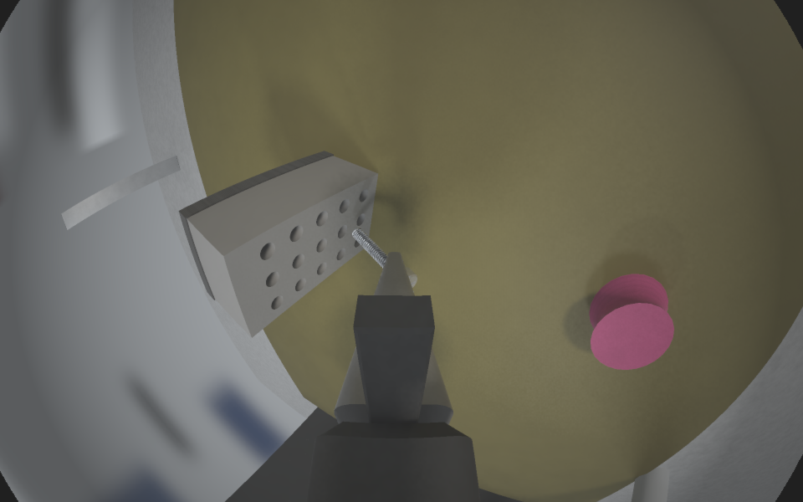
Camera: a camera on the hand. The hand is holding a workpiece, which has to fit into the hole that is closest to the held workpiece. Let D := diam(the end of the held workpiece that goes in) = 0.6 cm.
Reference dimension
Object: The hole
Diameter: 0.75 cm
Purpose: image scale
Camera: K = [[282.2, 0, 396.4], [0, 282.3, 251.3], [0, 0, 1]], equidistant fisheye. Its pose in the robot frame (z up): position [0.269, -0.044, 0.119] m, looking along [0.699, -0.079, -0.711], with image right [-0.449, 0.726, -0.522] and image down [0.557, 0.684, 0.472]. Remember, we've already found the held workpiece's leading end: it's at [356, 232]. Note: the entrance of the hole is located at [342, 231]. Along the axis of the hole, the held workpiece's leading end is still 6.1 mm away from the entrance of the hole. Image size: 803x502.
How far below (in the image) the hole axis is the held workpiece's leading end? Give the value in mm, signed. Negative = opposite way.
-3.2
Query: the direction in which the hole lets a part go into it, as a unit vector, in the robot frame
[0.34, -0.94, 0.00]
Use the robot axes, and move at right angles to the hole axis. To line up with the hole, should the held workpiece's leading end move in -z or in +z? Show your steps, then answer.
Move down in the image ≈ 3.2 mm, along [0.69, 0.25, 0.68]
Move away from the camera ≈ -2.2 mm, along [0.64, 0.23, -0.74]
z: 3.2 × 0.68 + -2.2 × -0.74 = 3.8 mm
=> +z
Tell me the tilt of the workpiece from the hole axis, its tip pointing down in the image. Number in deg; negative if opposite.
-13
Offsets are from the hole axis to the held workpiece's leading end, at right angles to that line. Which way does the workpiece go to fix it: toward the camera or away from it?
Toward the camera, 2.2 mm.
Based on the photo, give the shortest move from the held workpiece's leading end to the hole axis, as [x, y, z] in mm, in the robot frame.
[0.8, 0.3, 3.8]
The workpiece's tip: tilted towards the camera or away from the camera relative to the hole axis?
Away
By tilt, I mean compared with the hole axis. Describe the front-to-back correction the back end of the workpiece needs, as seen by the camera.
Leaning away from the camera
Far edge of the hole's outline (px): [345, 233]
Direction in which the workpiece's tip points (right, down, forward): [-0.62, -0.59, 0.52]
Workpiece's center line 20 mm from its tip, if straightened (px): [388, 249]
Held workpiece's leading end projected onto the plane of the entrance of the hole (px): [347, 227]
